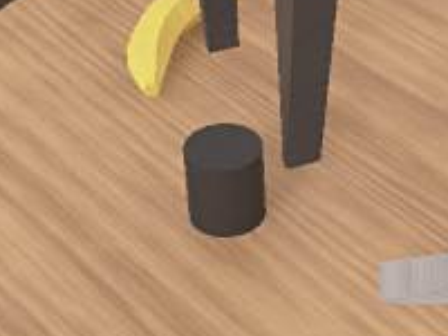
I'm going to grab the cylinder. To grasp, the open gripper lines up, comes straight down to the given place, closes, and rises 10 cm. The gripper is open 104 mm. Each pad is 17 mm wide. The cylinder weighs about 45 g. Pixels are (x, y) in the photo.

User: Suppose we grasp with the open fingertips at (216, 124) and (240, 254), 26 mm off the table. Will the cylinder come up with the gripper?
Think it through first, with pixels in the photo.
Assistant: Way in: clear.
The fingers overlap it by 15 mm from their tips.
Width at the pads: 38 mm
Once gripped, the pads press on it head-on.
Weight: about 45 g
Center of mass: (225, 180), 0 mm horizontally from the middle of where it's gripped
The pads can hold that.
Answer: Yes
